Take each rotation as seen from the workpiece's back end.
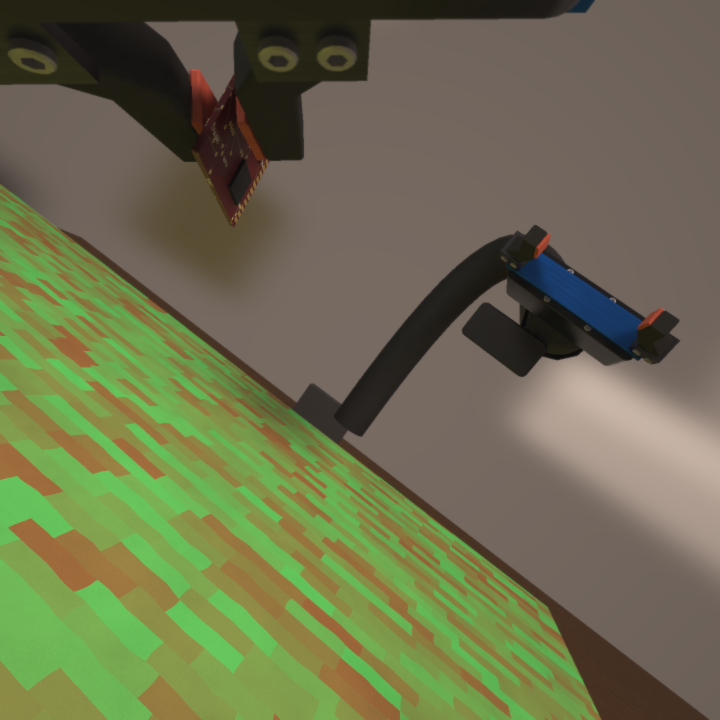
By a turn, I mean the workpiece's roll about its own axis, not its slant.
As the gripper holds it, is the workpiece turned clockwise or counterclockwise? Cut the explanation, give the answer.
Clockwise
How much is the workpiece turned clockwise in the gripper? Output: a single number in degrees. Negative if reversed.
28
